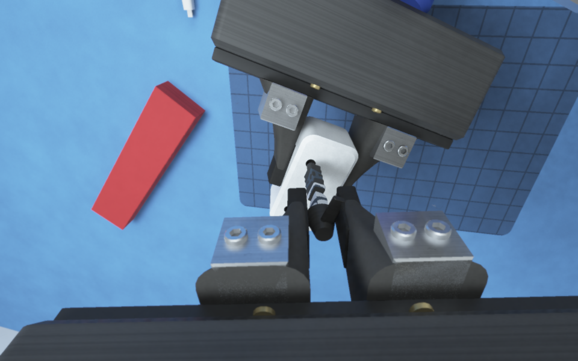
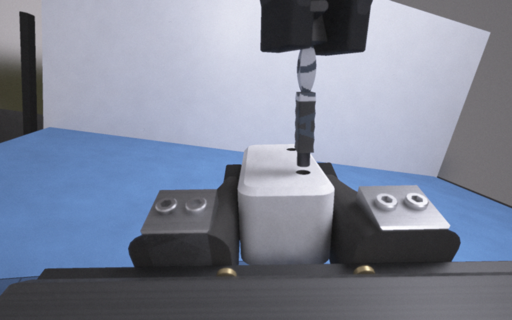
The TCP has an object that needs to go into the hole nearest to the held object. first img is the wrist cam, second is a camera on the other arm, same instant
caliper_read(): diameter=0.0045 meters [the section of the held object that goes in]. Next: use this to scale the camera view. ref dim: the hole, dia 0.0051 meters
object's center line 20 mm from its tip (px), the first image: (315, 189)
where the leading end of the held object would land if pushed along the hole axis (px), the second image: (303, 172)
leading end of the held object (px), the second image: (303, 165)
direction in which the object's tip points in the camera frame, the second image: [0.02, 0.95, 0.30]
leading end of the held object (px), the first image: (311, 166)
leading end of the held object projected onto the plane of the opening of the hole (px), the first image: (310, 163)
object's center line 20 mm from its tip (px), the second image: (305, 106)
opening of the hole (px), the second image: (303, 172)
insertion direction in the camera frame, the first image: [-0.03, -0.54, 0.84]
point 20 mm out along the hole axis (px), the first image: (314, 185)
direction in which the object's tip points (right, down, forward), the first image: [-0.03, -0.54, 0.84]
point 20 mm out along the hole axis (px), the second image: (305, 114)
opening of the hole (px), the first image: (310, 163)
